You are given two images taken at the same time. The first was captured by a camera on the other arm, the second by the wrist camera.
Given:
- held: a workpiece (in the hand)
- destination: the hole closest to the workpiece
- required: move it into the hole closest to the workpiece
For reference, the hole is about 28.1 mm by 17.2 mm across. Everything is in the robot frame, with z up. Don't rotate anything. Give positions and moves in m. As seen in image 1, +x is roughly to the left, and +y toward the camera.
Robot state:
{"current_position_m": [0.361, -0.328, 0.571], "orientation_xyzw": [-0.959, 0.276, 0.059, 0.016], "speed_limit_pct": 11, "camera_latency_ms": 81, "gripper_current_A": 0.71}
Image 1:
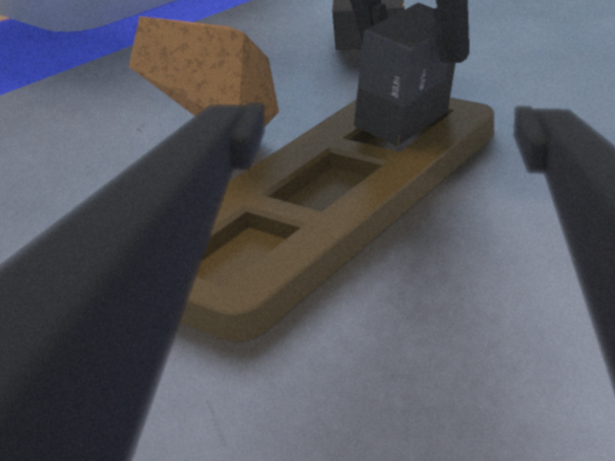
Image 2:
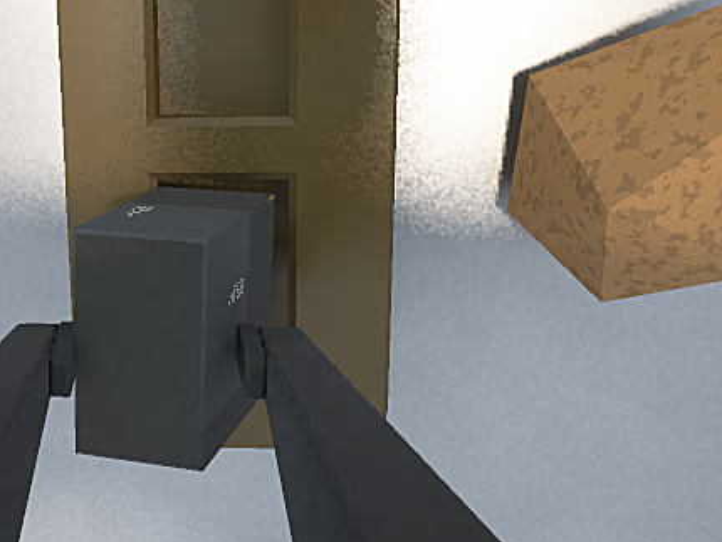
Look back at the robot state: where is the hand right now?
[0.361, -0.328, 0.571]
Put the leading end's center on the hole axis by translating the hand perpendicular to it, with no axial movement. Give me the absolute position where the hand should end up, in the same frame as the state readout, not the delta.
[0.362, -0.329, 0.571]
